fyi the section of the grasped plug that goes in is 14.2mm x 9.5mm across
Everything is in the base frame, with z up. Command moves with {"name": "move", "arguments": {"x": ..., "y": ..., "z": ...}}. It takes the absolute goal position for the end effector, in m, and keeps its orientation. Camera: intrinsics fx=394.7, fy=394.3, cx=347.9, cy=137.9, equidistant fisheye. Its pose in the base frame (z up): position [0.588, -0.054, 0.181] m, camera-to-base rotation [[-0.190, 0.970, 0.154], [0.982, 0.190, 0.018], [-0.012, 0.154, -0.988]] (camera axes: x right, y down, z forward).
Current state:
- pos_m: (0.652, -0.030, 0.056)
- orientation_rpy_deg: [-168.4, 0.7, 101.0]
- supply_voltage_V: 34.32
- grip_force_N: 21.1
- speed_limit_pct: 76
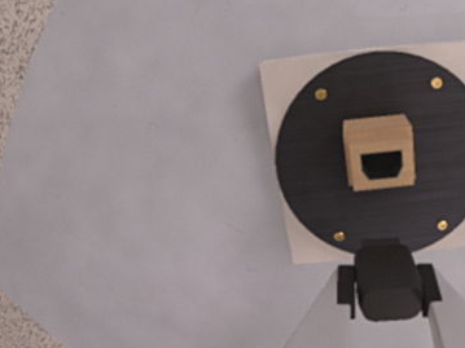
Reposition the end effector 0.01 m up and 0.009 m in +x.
{"name": "move", "arguments": {"x": 0.661, "y": -0.030, "z": 0.066}}
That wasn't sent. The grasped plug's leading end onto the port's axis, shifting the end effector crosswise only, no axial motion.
{"name": "move", "arguments": {"x": 0.620, "y": -0.036, "z": 0.060}}
